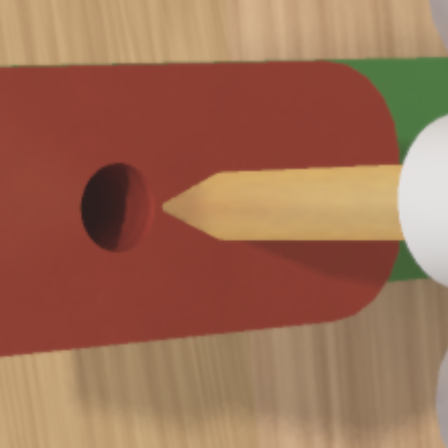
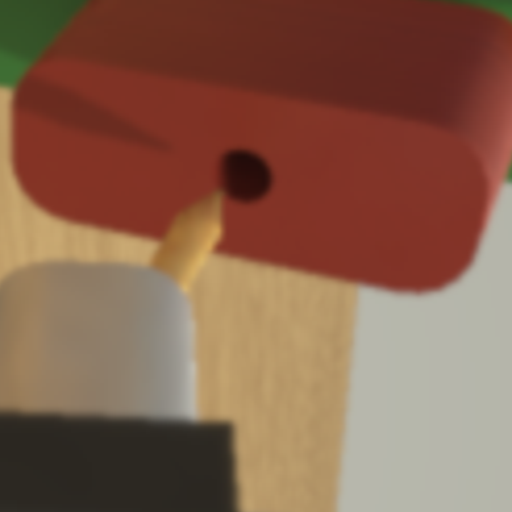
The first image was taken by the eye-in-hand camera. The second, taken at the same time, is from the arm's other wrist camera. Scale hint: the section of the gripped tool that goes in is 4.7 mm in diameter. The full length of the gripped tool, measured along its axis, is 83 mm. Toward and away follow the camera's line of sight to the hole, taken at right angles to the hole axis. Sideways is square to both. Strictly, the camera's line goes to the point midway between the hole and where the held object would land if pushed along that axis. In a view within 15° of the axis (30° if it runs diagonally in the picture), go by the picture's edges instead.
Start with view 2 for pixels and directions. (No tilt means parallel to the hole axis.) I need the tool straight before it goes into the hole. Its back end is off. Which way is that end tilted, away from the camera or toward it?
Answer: Away from the camera.
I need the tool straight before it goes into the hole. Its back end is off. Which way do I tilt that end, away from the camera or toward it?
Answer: Toward the camera.
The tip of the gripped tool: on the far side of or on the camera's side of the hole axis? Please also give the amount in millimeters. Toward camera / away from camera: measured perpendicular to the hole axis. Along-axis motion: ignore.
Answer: 0.6 mm to the far side
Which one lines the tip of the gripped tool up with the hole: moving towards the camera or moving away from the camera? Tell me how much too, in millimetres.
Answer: 0.6 mm towards
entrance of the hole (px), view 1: (118, 207)
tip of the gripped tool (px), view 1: (166, 207)
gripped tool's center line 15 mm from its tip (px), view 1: (296, 204)
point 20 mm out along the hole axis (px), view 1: (285, 215)
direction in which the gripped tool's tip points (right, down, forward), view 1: [-0.53, 0.05, 0.85]
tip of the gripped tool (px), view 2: (218, 192)
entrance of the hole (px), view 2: (242, 176)
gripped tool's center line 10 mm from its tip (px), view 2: (189, 241)
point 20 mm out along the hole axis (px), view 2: (185, 269)
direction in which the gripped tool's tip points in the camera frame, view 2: [0.42, -0.59, 0.69]
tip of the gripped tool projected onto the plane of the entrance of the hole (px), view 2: (230, 174)
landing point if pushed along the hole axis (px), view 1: (134, 205)
